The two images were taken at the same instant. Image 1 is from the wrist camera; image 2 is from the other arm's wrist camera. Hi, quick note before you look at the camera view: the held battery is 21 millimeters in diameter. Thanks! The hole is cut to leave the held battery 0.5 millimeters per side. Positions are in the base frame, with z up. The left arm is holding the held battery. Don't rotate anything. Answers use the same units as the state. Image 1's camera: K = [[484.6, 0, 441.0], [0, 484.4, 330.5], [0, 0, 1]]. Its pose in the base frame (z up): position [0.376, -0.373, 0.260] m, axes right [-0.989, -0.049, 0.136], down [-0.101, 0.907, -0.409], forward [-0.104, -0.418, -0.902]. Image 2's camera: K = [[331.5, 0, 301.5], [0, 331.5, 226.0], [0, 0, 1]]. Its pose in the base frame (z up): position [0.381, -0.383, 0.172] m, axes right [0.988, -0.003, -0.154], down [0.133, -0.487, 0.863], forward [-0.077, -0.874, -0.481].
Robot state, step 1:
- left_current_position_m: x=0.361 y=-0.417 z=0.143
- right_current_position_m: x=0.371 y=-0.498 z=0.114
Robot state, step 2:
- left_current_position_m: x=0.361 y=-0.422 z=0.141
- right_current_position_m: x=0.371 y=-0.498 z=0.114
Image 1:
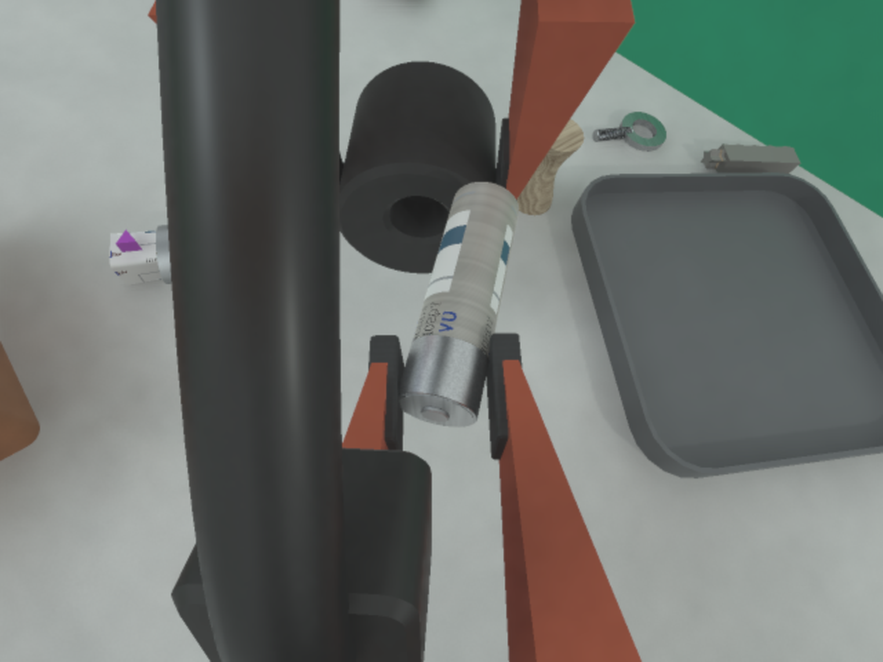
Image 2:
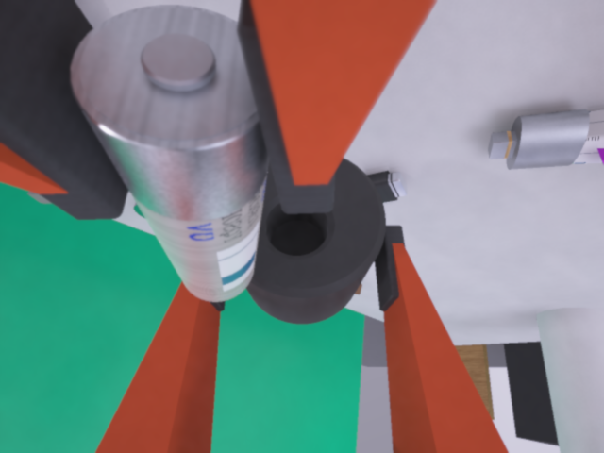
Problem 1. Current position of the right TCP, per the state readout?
x=0.371 y=-0.498 z=0.114
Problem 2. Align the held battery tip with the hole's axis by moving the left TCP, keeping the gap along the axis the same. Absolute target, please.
x=0.381 y=-0.421 z=0.119
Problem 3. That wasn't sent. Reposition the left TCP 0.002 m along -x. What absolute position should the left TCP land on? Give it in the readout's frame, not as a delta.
x=0.359 y=-0.422 z=0.141
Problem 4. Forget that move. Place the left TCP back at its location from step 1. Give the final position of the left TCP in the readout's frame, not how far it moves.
x=0.361 y=-0.417 z=0.143
